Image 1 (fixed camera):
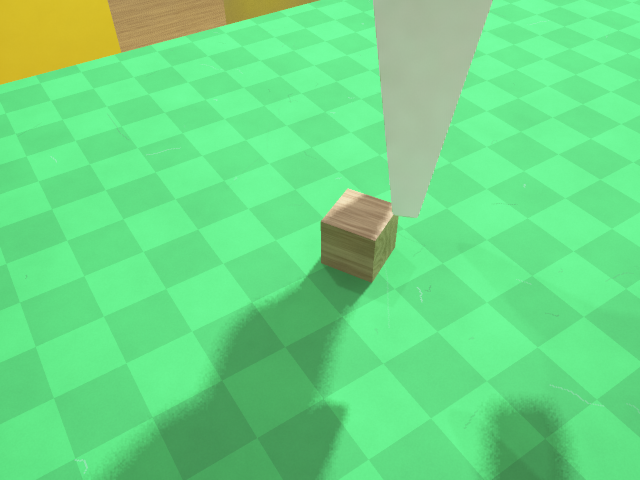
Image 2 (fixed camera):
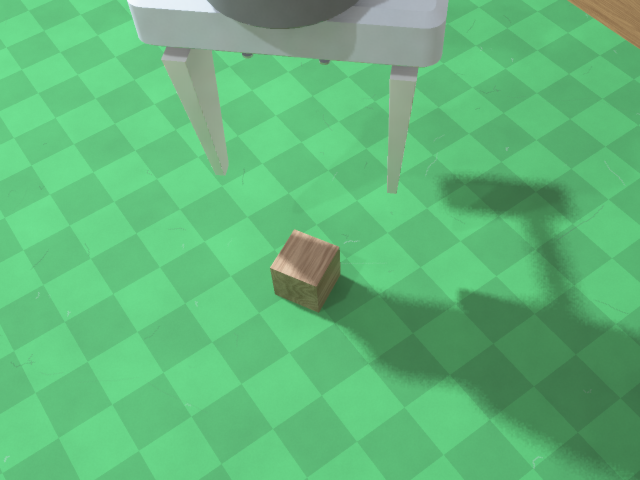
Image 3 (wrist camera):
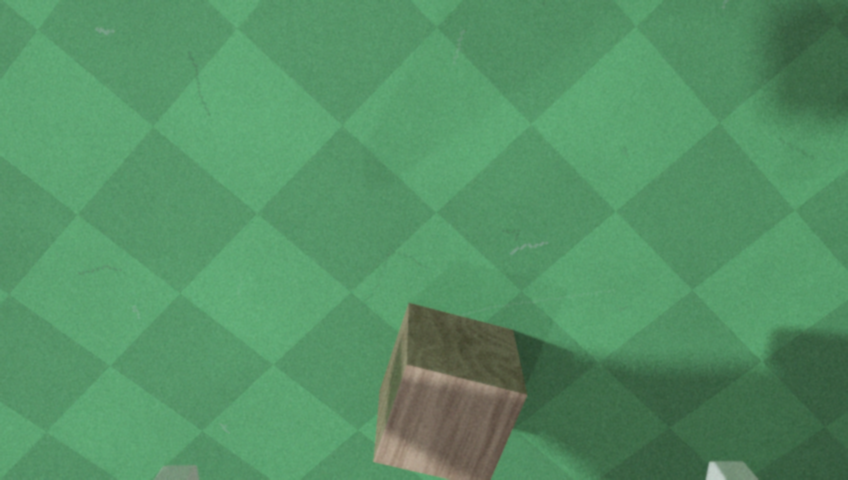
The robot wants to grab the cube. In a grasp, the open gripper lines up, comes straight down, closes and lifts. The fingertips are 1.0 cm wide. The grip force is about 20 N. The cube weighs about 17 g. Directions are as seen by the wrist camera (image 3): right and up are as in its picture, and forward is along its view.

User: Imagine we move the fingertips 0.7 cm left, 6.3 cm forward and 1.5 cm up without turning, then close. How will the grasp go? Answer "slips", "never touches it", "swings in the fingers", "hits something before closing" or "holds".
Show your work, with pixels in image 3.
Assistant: Open fingertips: [246, 347] and [589, 345]
Their height above the table: 1.1 cm
Way in: clear.
The fingers overlap it by 2.0 cm from their tips.
Width at the pads: 3.1 cm
Once gripped, the pads press on it head-on.
Weight: about 17 g
Center of mass: [446, 392], 1.2 cm horizontally from the middle of where it's gripped
The pads can hold that.
Answer: holds
